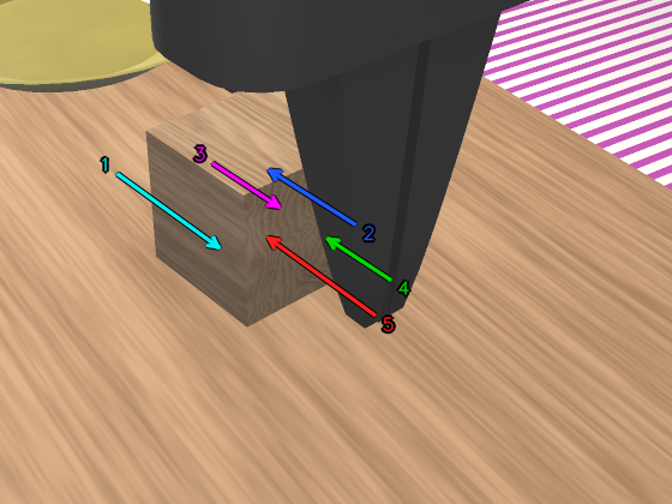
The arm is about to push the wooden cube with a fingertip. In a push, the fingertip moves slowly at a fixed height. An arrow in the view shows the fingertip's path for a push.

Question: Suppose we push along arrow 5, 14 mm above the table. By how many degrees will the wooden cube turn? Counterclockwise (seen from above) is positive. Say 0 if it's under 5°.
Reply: 0

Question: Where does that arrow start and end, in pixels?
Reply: From (374, 314) to (268, 238)
